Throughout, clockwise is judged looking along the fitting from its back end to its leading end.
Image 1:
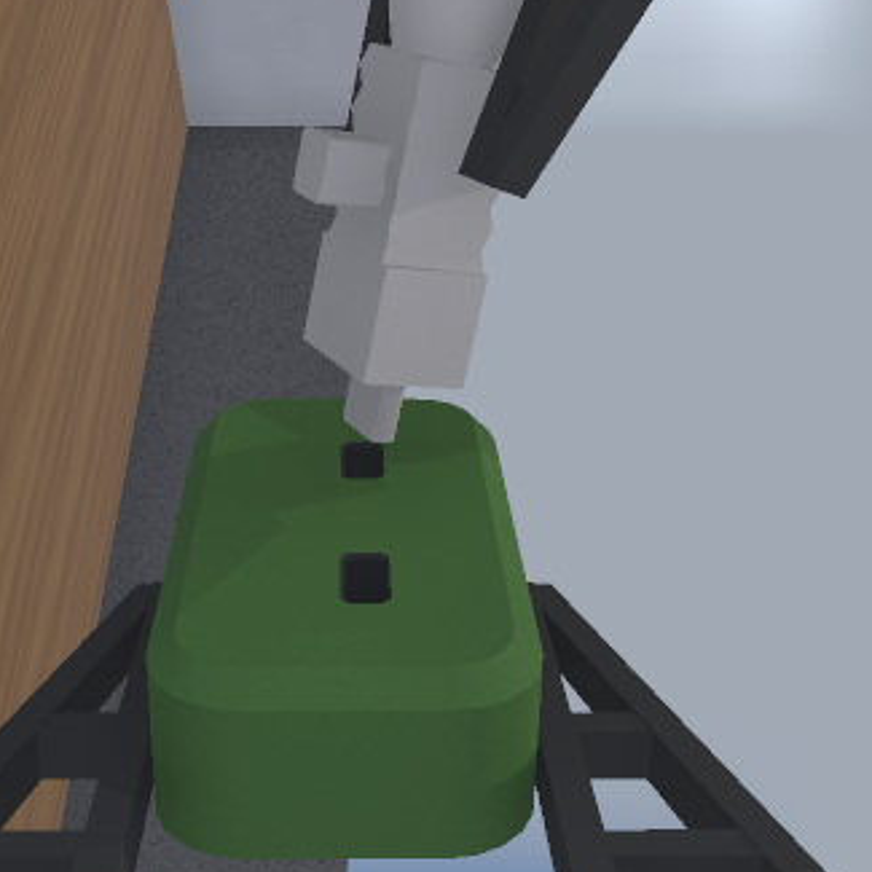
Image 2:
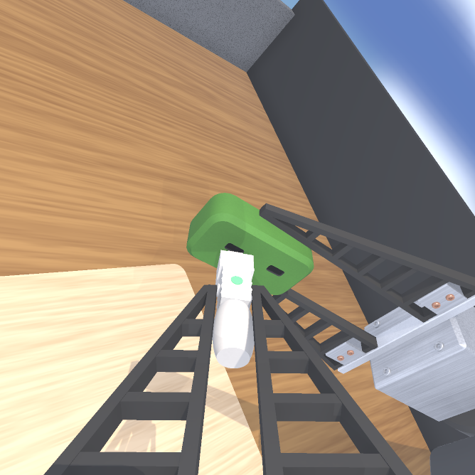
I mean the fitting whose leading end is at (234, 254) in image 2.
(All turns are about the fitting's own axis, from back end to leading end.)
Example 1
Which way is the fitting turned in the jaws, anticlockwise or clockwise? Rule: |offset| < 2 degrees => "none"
clockwise

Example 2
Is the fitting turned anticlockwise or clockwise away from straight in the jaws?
clockwise
